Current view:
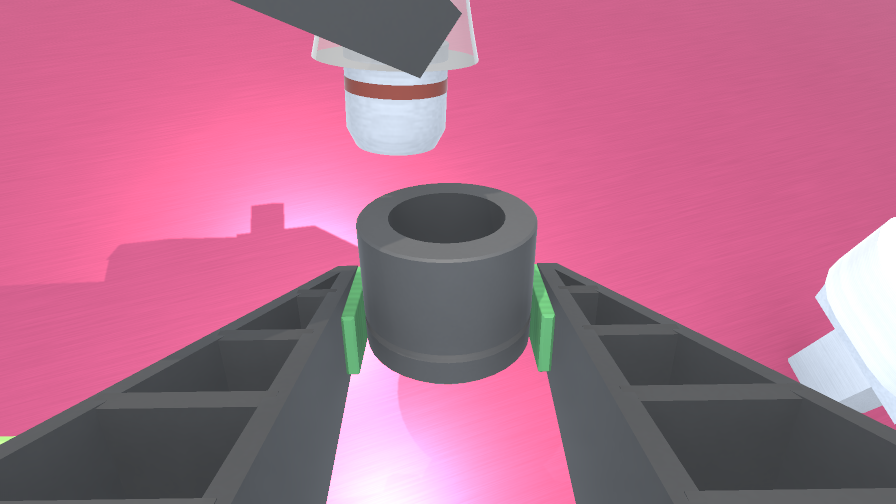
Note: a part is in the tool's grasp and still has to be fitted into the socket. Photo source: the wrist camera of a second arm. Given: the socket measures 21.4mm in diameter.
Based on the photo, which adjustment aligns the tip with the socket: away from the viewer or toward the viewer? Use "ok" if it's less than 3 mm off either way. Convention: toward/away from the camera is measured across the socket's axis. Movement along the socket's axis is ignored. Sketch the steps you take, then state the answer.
Tip at (396, 142), socket at (446, 215)
Gap along the axis ≈ 5.7 mm
Pushed straight in, it lands at (397, 167)
Its miss has a component of 49.0 px away from the viewer
Scale that way ≈ 1.89 px/mm
Offset = 49.0 / 1.89 = 25.9 mm
So: toward
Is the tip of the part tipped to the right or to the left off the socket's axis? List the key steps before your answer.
Tip at (396, 142)
10 mm back along its center line: (396, 96)
If it were straight, that would be at (393, 96)
The difference has a component of 2.6 px to the right
At about 4.8 px/mm, that's 2.6 / 4.8 = 0.5 mm
Its back end leans asin(0.5 / 10) = 3° that way, so its tip points to the left
So: left
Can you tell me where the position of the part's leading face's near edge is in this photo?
(395, 155)
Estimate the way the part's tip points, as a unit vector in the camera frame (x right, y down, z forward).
[-0.04, 0.88, 0.47]
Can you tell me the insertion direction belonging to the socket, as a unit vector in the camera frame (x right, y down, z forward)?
[0.01, 0.87, 0.49]
